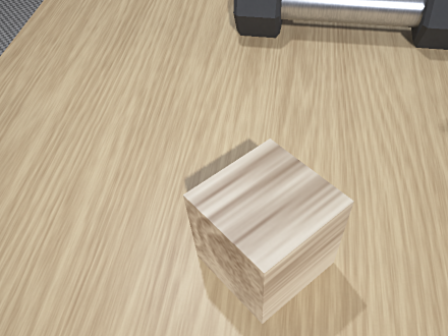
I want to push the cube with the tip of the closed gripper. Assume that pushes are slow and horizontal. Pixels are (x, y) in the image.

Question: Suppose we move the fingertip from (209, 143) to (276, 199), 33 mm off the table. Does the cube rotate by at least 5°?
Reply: Yes
